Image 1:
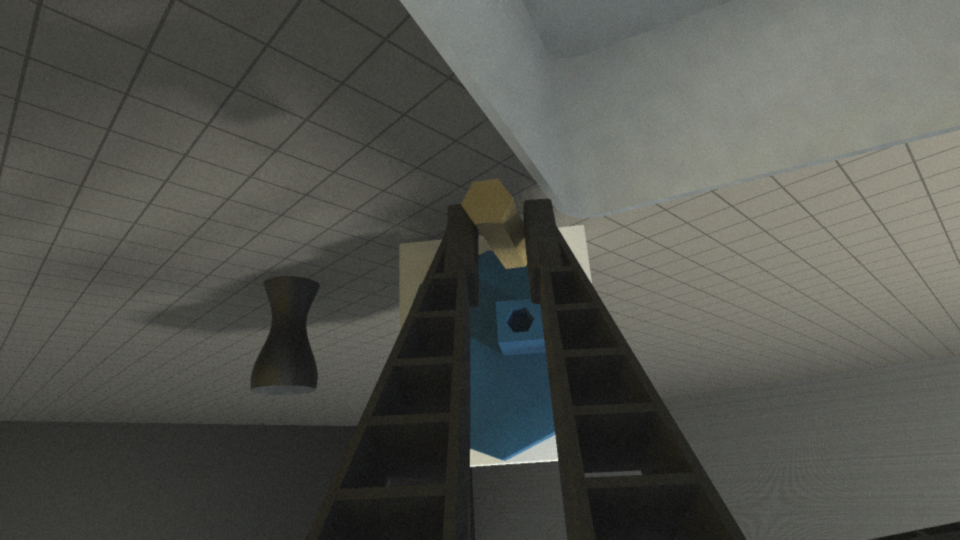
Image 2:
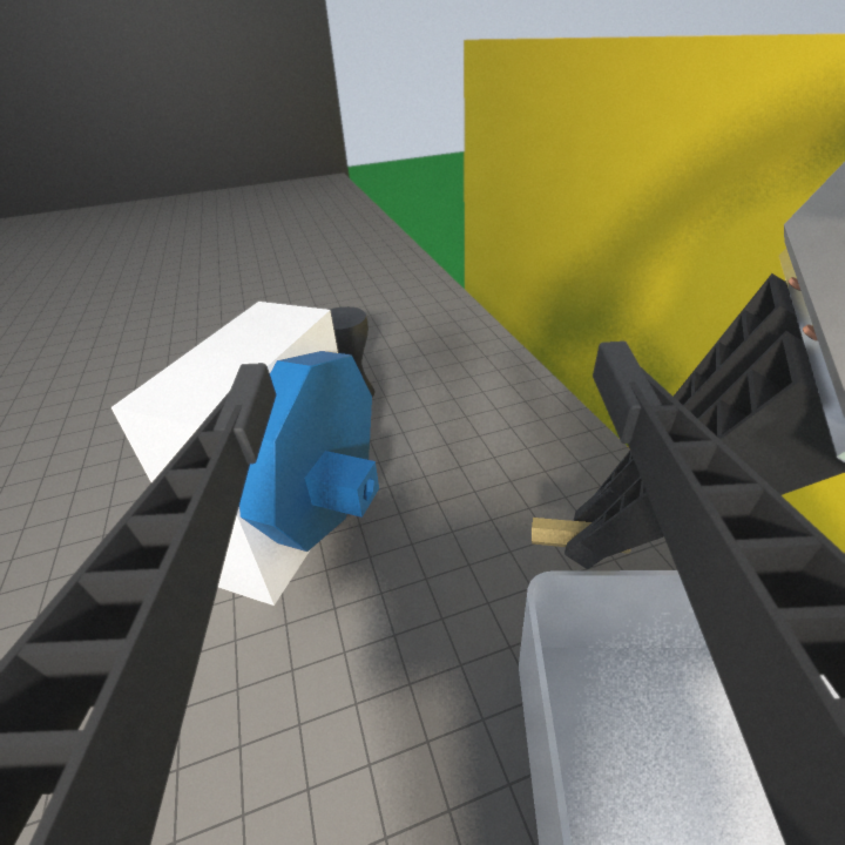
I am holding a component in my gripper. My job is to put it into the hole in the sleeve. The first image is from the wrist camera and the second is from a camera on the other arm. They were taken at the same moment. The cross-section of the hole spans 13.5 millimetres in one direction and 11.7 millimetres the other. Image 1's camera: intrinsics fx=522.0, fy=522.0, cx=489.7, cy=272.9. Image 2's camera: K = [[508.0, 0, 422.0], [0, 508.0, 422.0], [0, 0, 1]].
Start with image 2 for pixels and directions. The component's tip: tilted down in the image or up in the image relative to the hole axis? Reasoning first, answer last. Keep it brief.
Tip at (532,530)
10 mm back along its center line: (555,532)
If it were straight, that would be at (554,535)
The difference has a component of 3.1 px up in the image
At about 2.23 px/mm, that's 3.1 / 2.23 = 1.4 mm
Its back end leans asin(1.4 / 10) = 8° that way, so its tip points down in the image
Final answer: Down

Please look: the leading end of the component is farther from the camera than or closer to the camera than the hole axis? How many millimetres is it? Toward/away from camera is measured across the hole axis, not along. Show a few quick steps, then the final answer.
Image 2: tip at (532,530), hole at (368,489)
Image 1: tip at (514,251), hole at (519,319)
Let g be the gap along the axis, d the offset away from image 2's camera, and s the offset downward in image 2
s ≈ 1.5 mm
In image 2 it looks 77.6 mm out along the axis: 0.93 g + 0.38 d = 77.6
In image 1 it looks 21.5 mm out along the axis: 0.27 g + 0.8 d + 0.54 s = 21.5
Solving: g = 84.5 mm, d = -2.7 mm
Final answer: 2.7 mm closer
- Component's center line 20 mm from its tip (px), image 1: (502,230)
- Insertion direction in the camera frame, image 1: [0.11, 0.35, 0.93]
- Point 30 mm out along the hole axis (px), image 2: (423,501)
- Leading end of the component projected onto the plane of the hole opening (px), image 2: (366,491)
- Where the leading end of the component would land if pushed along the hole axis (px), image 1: (526,321)
